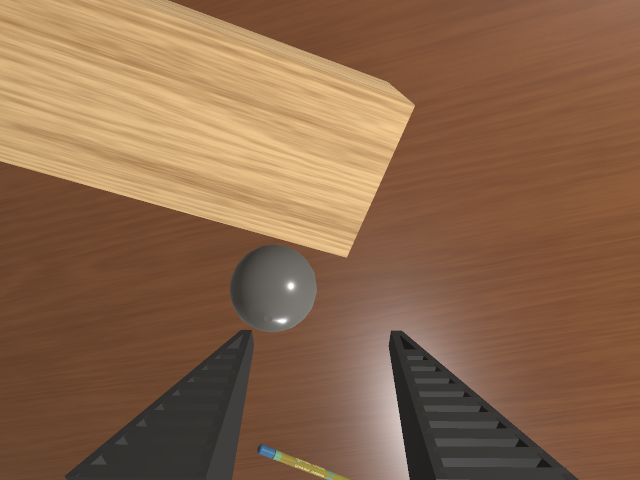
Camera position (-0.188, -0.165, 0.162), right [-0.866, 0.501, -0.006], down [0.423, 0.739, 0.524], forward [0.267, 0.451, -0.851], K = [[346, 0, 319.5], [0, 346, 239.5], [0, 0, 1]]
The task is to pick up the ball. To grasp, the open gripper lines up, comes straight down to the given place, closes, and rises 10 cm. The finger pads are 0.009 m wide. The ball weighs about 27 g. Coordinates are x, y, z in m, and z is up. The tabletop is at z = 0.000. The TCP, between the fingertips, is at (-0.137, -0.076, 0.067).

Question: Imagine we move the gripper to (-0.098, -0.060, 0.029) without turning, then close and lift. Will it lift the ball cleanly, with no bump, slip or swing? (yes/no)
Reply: no

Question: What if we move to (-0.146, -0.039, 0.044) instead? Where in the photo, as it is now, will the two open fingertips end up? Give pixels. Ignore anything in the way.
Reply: (322, 339) and (431, 340)

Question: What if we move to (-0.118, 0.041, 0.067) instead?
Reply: (349, 478) and (445, 478)

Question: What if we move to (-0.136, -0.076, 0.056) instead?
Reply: (257, 316) and (385, 317)
